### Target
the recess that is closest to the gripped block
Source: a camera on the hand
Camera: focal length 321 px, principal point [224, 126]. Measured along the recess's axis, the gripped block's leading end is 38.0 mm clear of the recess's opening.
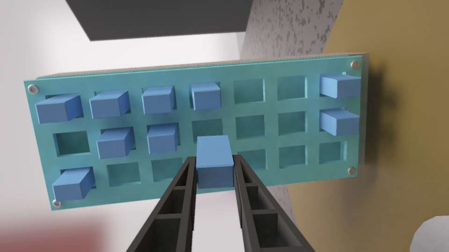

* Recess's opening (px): [208, 131]
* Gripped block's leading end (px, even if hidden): [212, 145]
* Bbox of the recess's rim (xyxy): [191, 118, 224, 144]
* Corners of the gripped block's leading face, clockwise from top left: [198, 137], [226, 135], [226, 153], [199, 154]
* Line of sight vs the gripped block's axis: 22 degrees
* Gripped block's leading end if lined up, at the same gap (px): [213, 148]
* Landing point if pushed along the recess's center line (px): [207, 128]

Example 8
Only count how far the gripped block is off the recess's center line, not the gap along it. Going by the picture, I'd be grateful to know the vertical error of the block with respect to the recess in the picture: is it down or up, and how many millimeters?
Up, 2 mm

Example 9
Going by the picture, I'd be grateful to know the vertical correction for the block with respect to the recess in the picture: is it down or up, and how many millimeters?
Down, 2 mm

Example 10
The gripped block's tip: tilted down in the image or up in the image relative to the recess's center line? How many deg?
5 degrees up

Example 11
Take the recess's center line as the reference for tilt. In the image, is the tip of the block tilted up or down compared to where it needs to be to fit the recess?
up

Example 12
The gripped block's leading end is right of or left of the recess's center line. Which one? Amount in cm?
0.0 cm

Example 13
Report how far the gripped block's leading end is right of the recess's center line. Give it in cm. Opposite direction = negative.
0.0

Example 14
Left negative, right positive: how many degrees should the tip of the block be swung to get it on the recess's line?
-3°

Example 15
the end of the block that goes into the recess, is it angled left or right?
right
